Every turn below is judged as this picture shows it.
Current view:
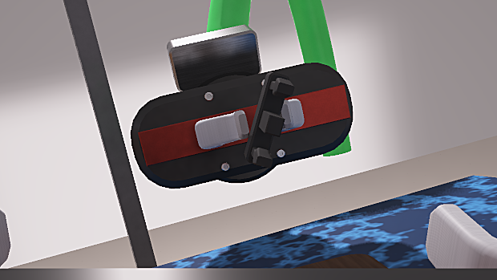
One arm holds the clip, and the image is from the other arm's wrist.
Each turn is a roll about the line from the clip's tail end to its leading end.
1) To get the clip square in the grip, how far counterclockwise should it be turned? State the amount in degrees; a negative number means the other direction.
28
